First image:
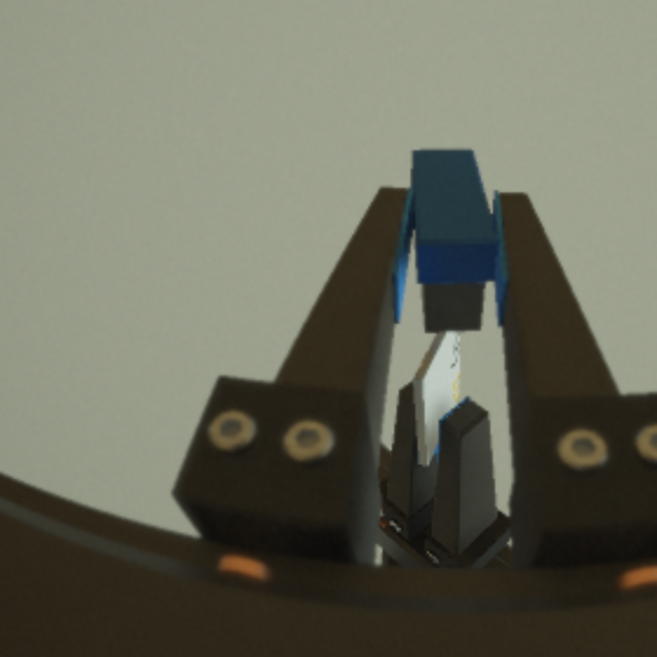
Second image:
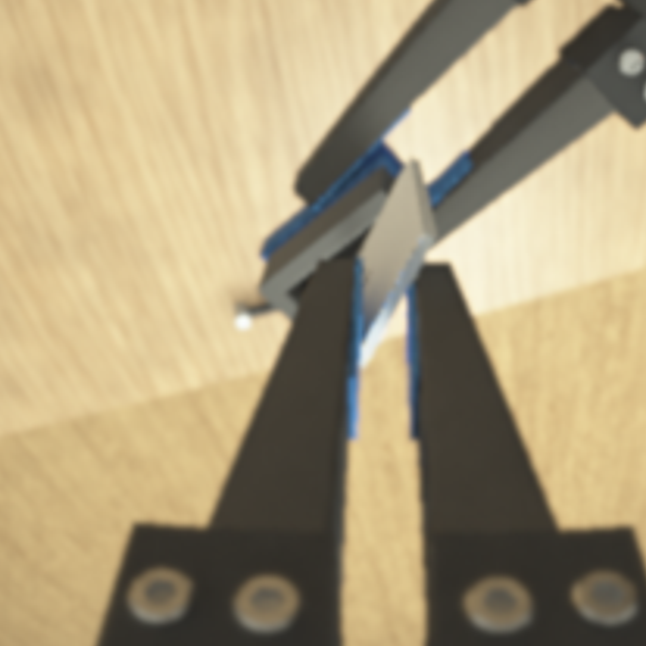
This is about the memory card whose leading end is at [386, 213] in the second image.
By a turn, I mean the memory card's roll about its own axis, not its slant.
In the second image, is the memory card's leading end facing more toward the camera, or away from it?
away

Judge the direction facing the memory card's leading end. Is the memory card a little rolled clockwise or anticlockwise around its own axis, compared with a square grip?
anticlockwise

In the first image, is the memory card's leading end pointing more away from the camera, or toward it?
toward
